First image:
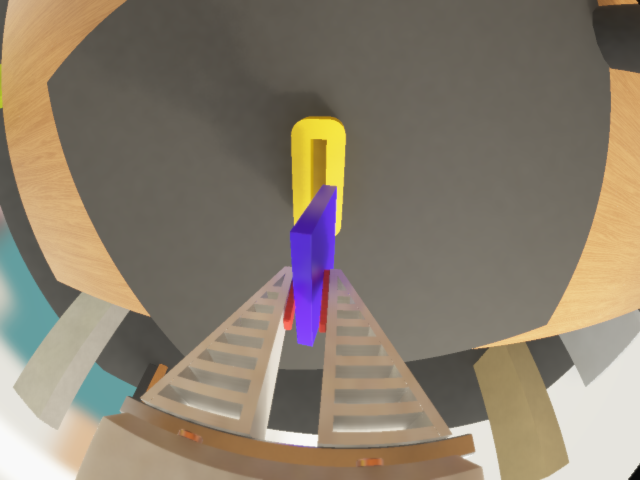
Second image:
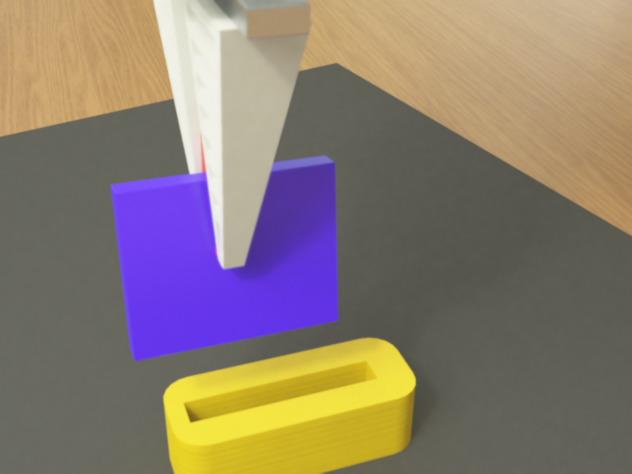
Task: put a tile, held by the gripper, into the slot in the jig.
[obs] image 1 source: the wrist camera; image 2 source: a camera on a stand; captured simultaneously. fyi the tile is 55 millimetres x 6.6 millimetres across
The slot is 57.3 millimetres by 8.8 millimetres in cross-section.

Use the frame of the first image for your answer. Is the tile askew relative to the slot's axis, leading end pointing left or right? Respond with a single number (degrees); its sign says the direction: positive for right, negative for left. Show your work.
Leading end at (328, 237)
30 mm back along its center line: (313, 275)
If it were straight, that would be at (325, 277)
The difference has a component of 12.4 px left
At about 2.51 px/mm, that's 12.4 / 2.51 = 4.9 mm
Its tail end leans asin(4.9 / 30) = 9° that way, so its leading end points right
Answer: 9

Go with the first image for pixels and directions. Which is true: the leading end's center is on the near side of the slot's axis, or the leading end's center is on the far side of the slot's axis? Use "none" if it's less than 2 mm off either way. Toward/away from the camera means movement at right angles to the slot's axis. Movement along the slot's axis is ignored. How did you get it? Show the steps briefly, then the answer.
The first image: leading end at (328, 237), slot at (318, 188)
The second image: leading end at (236, 335), slot at (282, 390)
Let g be the gap along the axis, d the offset away from the first image's camera, and s the offset to the right in the first image
s ≈ 8.8 mm
In the first image it looks 23.1 mm out along the axis: 0.36 g + 0.93 d - 0.08 s = 23.1
In the second image it looks 14.7 mm out along the axis: 0.75 g - 0.14 d - 0.65 s = 14.7
Solving: g = 29.8 mm, d = 14.0 mm
Answer: far side

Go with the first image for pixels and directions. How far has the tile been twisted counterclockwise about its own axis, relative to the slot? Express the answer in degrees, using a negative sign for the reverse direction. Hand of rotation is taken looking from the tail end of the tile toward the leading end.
1
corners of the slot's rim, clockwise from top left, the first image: (310, 139), (326, 139), (324, 231), (310, 230)
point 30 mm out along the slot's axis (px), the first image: (313, 210)
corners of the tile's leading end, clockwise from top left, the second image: (130, 349), (329, 310), (337, 321), (135, 361)
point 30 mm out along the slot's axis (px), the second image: (281, 308)
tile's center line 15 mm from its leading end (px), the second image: (233, 284)
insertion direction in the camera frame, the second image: [-0.01, 0.85, 0.53]
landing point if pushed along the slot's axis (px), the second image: (240, 419)
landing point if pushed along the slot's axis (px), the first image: (330, 211)

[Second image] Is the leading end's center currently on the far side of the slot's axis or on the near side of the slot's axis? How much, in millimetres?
near side, 11.3 mm

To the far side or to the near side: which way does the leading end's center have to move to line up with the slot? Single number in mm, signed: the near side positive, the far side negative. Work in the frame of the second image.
-11.3
